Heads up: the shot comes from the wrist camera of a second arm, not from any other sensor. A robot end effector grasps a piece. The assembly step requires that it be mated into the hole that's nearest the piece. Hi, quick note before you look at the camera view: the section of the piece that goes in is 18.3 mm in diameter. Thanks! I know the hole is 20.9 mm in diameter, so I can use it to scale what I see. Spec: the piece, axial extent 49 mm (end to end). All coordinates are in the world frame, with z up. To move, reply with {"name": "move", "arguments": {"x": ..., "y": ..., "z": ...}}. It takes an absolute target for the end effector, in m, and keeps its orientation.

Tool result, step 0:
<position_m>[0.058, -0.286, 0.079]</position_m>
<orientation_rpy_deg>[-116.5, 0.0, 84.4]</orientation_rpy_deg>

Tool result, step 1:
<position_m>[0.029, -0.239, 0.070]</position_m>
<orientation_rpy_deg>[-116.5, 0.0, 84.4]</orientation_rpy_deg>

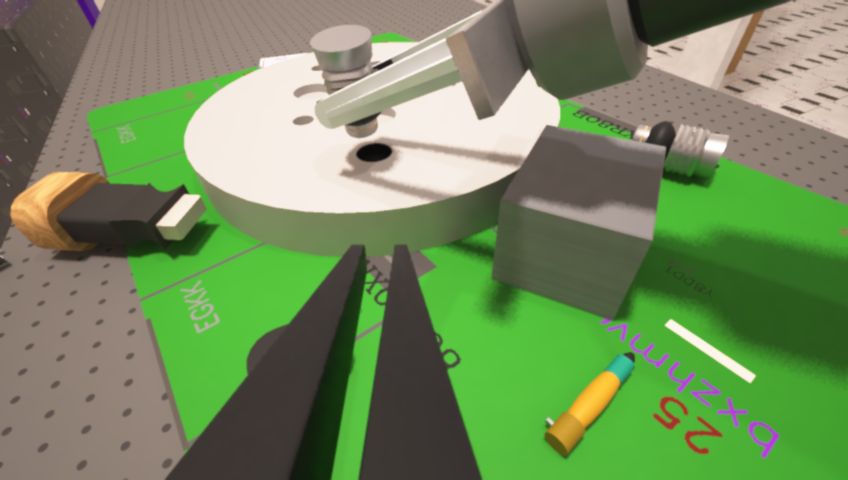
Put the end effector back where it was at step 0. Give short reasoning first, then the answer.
Now at [0.029, -0.239, 0.070]
Move by [0.029, -0.047, 0.009]
x: 0.029 + 0.029 = 0.058
y: -0.239 - 0.047 = -0.286
z: 0.070 + 0.009 = 0.079
So: {"name": "move", "arguments": {"x": 0.058, "y": -0.286, "z": 0.079}}

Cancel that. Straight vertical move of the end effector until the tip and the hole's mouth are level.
{"name": "move", "arguments": {"x": 0.029, "y": -0.239, "z": 0.053}}

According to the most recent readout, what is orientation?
[-116.5, 0.0, 84.4]

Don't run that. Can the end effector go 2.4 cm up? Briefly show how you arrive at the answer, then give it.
Now at [0.029, -0.239, 0.070]
Move by [0.000, 0.000, 0.024]
x: 0.029 + 0.000 = 0.029
y: -0.239 + 0.000 = -0.239
z: 0.070 + 0.024 = 0.094
So: {"name": "move", "arguments": {"x": 0.029, "y": -0.239, "z": 0.094}}
